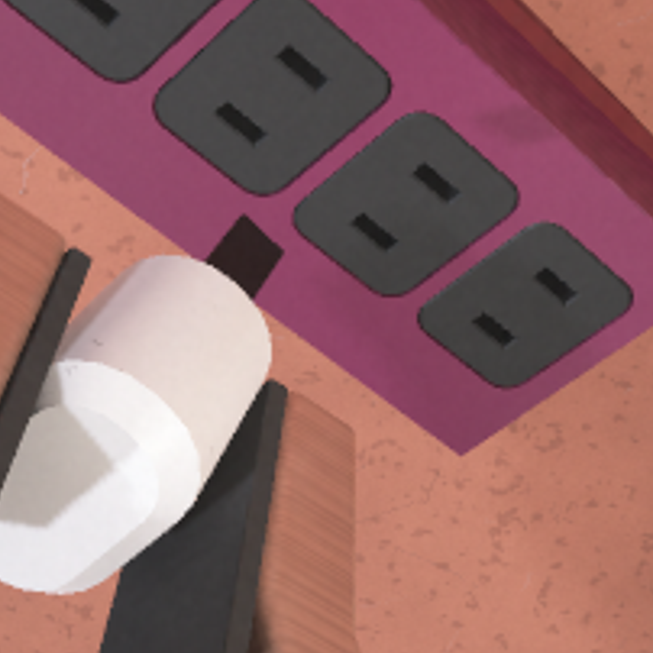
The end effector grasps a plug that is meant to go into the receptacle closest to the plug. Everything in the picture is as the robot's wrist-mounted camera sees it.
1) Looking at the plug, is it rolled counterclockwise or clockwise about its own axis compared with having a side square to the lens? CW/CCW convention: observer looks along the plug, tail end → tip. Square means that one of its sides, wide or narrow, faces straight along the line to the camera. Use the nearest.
Clockwise
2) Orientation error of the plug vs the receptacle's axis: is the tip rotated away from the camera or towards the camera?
Away
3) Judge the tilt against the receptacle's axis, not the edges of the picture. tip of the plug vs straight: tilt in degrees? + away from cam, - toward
+7°
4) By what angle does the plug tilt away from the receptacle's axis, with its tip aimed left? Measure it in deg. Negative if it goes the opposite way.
-13
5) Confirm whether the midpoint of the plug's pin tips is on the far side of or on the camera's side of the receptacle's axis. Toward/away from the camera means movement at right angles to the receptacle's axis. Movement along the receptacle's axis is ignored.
Far side
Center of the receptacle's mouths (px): (271, 97)
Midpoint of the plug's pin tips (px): (226, 267)
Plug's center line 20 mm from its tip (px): (155, 361)
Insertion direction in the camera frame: [0.00, -0.52, 0.86]
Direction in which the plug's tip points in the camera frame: [0.19, -0.35, 0.92]
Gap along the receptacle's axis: 36 mm
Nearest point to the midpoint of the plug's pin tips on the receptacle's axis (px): (237, 256)
